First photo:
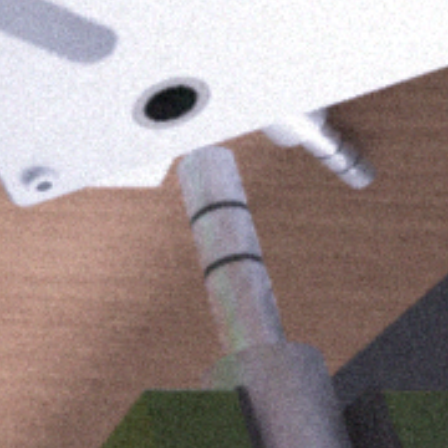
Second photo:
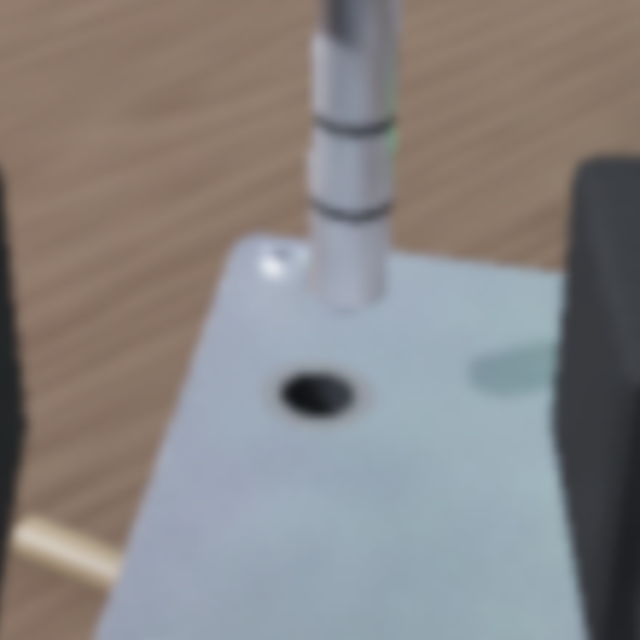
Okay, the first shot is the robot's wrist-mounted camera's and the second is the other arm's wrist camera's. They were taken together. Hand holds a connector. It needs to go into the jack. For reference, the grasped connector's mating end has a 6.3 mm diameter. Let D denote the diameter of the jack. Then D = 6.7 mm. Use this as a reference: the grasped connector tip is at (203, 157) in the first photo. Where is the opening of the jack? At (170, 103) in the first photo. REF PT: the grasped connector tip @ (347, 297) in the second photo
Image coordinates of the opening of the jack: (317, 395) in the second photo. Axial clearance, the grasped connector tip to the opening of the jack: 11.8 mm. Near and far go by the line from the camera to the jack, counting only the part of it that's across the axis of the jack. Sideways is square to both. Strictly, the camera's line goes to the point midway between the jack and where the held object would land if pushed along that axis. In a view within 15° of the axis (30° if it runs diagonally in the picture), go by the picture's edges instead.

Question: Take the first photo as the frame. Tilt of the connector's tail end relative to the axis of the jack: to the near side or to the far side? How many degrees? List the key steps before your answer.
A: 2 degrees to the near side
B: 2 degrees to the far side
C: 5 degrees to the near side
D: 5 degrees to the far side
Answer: Tip at (203, 157)
30 mm back along its center line: (260, 370)
If it were straight, that would be at (267, 365)
The difference has a component of 3.7 px to the far side
At about 4.22 px/mm, that's 3.7 / 4.22 = 0.9 mm
Its tail end leans asin(0.9 / 30) = 2° that way, so its tip points to the near side
Answer: B

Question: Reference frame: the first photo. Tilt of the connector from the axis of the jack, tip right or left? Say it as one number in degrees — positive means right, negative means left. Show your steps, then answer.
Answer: Tip at (203, 157)
30 mm back along its center line: (260, 370)
If it were straight, that would be at (267, 365)
The difference has a component of 8.0 px left
At about 10.25 px/mm, that's 8.0 / 10.25 = 0.8 mm
Its tail end leans asin(0.8 / 30) = 2° that way, so its tip points right
Answer: 2

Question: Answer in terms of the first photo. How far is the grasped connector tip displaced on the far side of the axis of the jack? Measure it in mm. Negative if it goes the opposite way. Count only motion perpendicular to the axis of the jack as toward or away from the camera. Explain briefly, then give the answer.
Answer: The first photo: tip at (203, 157), jack at (170, 103)
The second photo: tip at (347, 297), jack at (317, 395)
Let g be the gap along the axis, d the offset away from the first photo's camera, and s the offset to the right in the first photo
s ≈ 1.7 mm
In the first photo it looks 7.6 mm out along the axis: 0.76 g + 0.65 d = 7.6
In the second photo it looks 2.0 mm across the axis (right is positive): -0.99 d - 0.13 s = 2.0
Solving: g = 11.9 mm, d = -2.2 mm
Answer: -2.2

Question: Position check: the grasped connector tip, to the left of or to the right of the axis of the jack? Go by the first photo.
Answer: Right
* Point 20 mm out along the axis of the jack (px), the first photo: (207, 224)
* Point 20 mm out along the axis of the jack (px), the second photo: (329, 197)
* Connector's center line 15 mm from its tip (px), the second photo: (354, 135)
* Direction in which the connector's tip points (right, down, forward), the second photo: [-0.02, 0.85, 0.52]
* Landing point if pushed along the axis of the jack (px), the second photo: (339, 410)
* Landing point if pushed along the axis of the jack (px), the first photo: (181, 88)

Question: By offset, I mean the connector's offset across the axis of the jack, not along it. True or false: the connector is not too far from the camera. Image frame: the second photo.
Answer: True

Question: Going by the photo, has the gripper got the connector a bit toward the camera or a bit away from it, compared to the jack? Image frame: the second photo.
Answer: A bit toward the camera, 1.9 mm.
